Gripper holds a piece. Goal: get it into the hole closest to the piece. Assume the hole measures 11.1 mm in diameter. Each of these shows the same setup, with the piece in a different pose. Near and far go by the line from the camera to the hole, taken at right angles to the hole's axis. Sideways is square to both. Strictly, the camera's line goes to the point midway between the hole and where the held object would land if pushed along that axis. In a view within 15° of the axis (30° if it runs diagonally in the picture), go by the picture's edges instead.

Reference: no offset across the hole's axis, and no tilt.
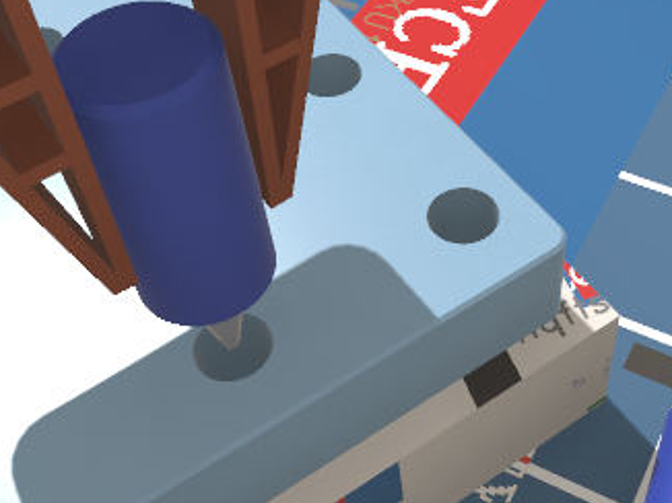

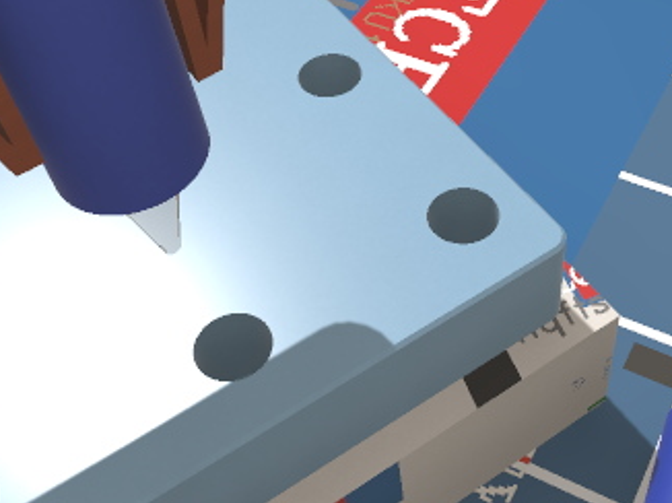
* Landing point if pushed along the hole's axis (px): (206, 340)

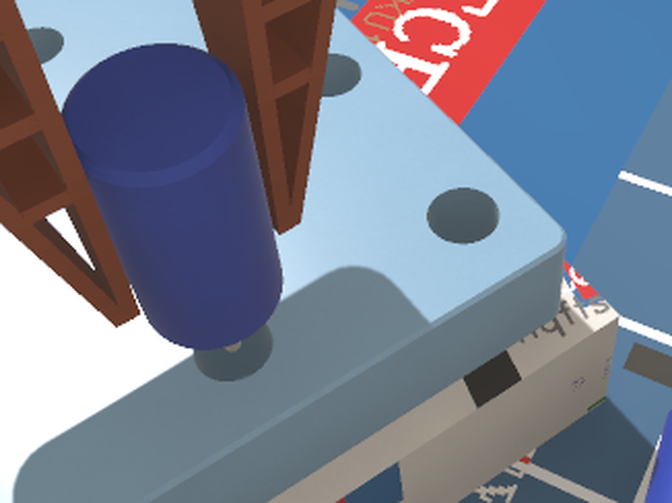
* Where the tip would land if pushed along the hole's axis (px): (233, 346)

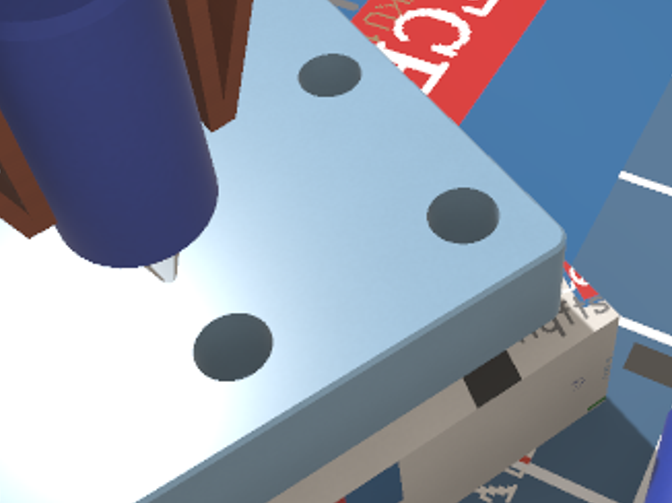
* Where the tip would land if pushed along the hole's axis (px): (201, 362)

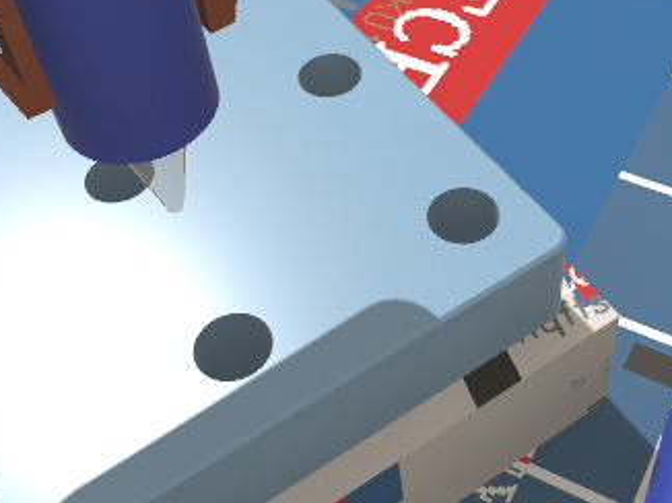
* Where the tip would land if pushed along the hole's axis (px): (214, 317)

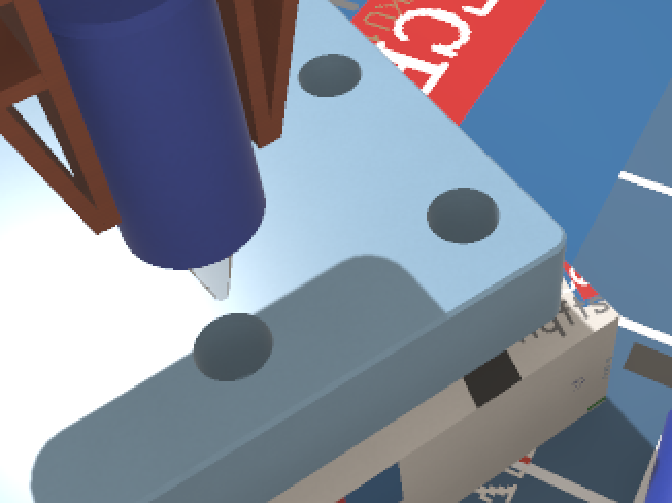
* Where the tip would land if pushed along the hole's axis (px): (232, 329)
